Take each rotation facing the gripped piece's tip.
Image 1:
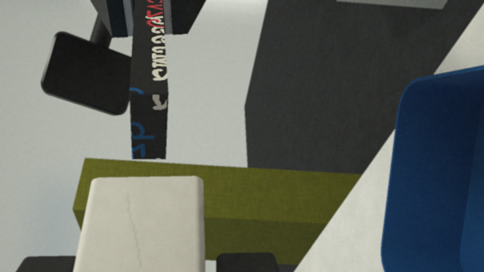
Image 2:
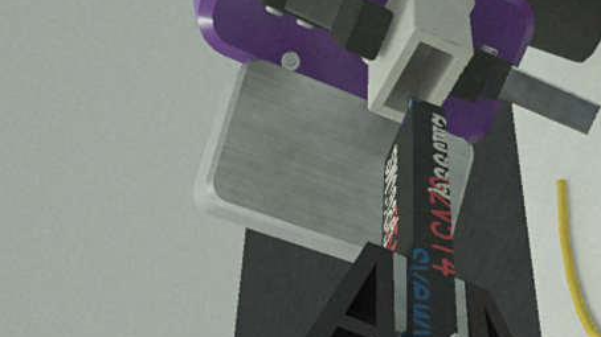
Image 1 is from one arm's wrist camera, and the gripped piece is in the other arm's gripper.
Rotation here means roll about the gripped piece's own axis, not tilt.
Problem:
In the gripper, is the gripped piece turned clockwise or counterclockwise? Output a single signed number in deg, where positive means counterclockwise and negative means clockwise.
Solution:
-6

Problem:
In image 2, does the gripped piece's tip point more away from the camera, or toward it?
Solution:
away

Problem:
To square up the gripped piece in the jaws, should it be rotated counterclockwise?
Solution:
yes
